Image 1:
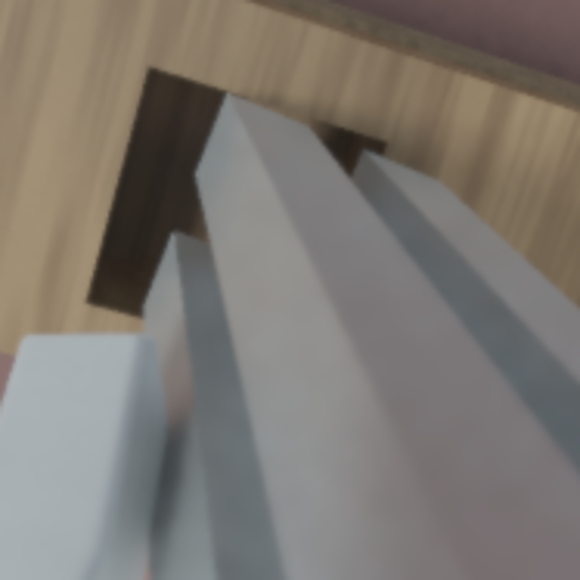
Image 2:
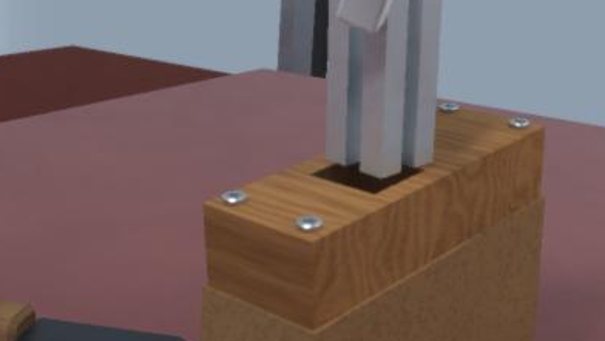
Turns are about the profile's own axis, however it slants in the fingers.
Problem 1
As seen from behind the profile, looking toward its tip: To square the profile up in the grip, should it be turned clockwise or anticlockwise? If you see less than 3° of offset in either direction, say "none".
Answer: anticlockwise
